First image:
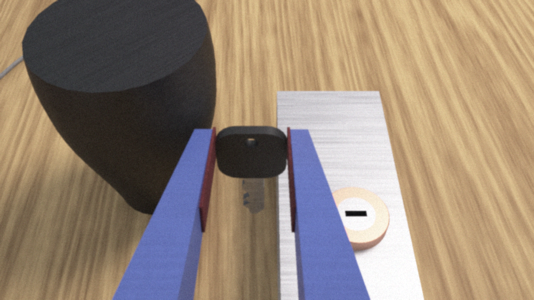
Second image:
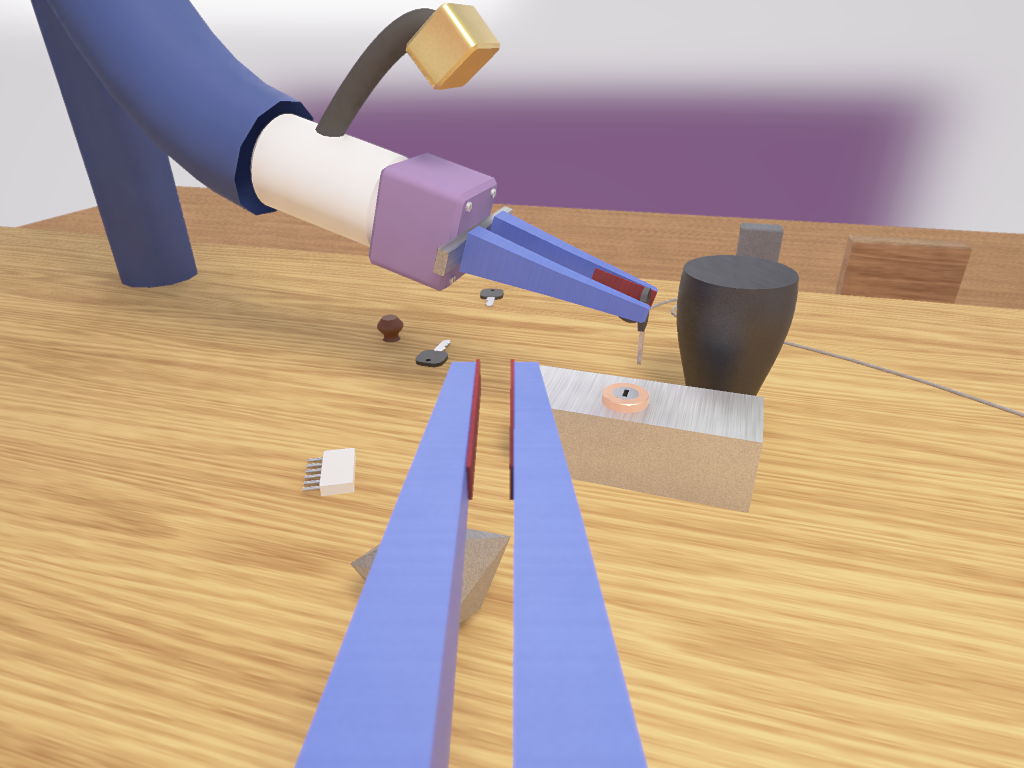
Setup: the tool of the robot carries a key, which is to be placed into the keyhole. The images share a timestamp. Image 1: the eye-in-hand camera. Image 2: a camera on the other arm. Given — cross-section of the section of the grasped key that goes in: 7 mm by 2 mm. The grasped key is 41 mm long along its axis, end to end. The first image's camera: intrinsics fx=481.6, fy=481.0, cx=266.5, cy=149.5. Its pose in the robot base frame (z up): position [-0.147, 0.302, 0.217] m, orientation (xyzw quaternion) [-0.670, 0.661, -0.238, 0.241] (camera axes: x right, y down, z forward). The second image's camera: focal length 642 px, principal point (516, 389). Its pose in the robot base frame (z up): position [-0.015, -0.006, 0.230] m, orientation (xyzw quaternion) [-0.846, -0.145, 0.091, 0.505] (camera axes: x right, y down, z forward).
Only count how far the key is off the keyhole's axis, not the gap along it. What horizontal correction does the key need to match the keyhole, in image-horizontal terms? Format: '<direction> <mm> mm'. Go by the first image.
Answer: right 34.3 mm
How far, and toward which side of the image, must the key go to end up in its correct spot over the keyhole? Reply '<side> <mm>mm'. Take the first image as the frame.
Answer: right 34.3mm
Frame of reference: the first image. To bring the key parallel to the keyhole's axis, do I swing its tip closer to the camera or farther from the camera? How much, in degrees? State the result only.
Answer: 0°
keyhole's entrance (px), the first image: (356, 213)
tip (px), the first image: (253, 210)
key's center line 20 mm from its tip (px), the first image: (252, 175)
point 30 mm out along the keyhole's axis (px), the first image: (370, 158)
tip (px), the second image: (639, 363)
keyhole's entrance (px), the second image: (625, 393)
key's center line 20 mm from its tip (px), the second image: (642, 329)
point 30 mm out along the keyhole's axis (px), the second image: (630, 337)
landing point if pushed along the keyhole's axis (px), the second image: (639, 364)
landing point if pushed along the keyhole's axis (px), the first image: (253, 211)
